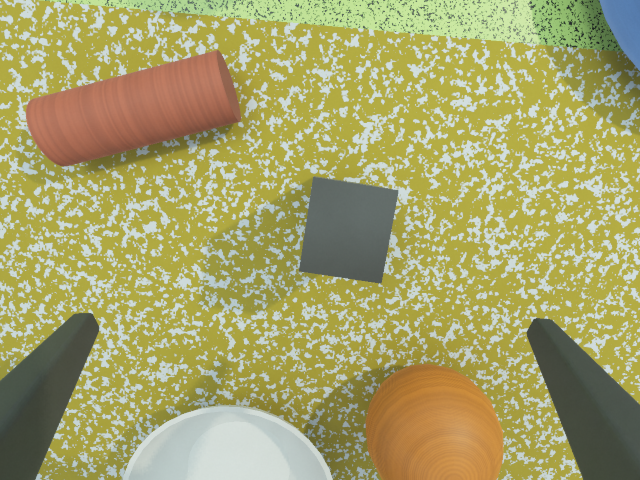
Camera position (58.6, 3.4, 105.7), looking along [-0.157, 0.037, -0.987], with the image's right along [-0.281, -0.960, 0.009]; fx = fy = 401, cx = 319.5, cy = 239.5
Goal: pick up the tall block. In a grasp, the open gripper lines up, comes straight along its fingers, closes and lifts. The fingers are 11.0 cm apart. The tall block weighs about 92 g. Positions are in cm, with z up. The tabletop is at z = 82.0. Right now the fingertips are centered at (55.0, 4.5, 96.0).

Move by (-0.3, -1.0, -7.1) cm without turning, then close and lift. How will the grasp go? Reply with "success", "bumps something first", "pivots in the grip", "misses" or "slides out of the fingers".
success
